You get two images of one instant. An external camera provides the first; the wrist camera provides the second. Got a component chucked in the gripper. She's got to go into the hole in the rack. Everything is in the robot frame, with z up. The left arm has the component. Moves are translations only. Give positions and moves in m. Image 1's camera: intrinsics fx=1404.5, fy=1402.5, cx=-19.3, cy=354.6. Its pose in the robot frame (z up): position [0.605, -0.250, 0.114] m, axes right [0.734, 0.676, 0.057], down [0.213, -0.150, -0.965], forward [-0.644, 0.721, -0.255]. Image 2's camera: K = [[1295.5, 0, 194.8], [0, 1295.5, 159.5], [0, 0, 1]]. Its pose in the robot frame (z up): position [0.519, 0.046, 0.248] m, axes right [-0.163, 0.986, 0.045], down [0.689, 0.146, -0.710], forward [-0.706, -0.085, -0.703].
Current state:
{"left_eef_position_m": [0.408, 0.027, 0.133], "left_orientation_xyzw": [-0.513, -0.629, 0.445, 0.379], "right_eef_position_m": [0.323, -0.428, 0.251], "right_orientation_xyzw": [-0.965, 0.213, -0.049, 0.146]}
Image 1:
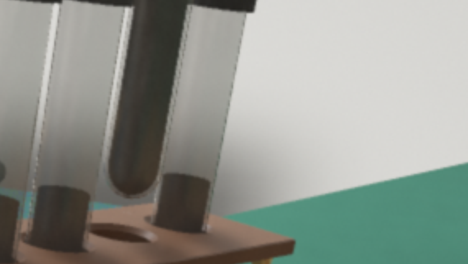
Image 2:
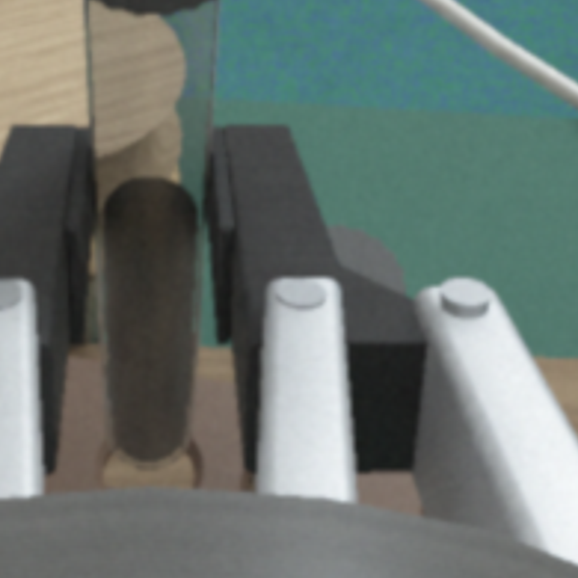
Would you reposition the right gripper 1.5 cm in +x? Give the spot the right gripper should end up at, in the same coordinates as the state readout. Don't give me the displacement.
[0.338, -0.428, 0.251]
